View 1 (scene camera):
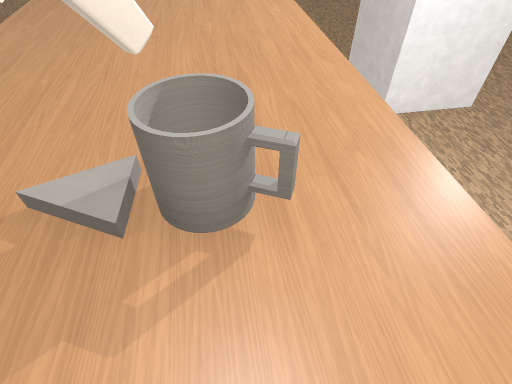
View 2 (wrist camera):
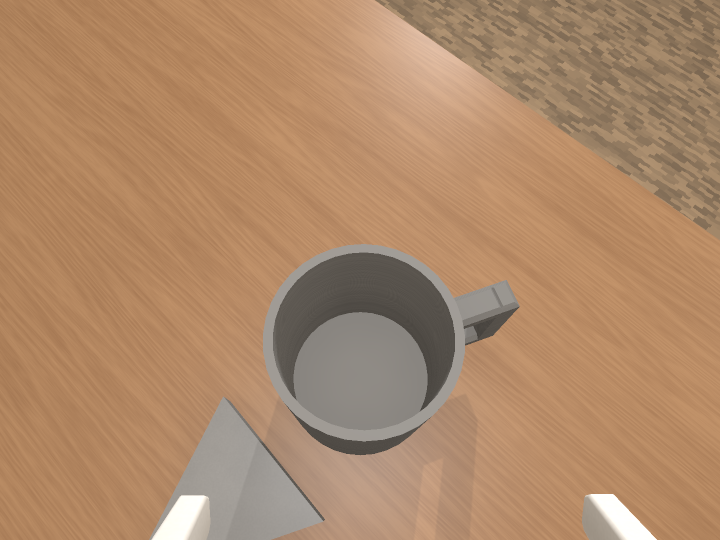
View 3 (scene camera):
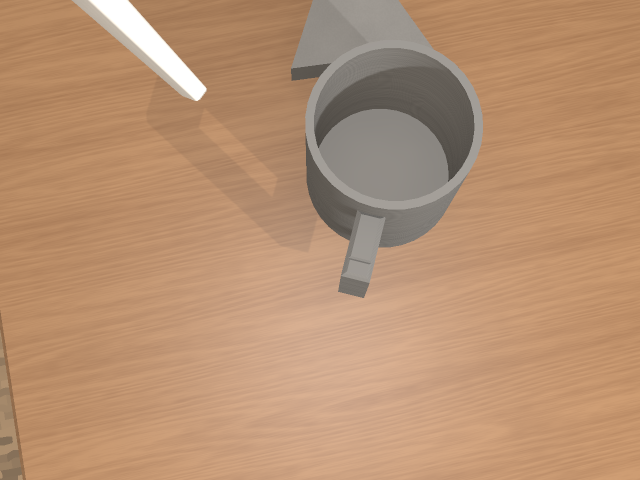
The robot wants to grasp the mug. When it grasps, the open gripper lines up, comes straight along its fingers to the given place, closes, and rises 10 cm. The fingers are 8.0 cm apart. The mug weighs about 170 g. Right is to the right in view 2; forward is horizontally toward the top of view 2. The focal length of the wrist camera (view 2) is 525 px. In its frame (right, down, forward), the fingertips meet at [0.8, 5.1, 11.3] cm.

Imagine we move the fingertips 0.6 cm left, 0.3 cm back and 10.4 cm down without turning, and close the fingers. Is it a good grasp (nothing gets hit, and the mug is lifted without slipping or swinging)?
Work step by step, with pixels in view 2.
Open fingertips: [257, 510] and [460, 509]
Their height above the table: 3.1 cm
Way in: clear.
Between the pads: nothing. They close 2.3 cm to the side of it.
Answer: No.

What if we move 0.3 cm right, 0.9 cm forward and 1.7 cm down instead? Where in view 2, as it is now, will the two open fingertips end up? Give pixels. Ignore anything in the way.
[241, 466] and [559, 465]

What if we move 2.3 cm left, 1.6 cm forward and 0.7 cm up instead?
[100, 430] and [477, 430]

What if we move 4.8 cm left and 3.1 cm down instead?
[56, 506] and [357, 505]

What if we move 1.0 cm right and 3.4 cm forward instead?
[269, 353] and [602, 353]

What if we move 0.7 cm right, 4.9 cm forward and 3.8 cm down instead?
[278, 336] and [530, 336]

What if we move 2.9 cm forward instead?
[223, 373] and [562, 374]
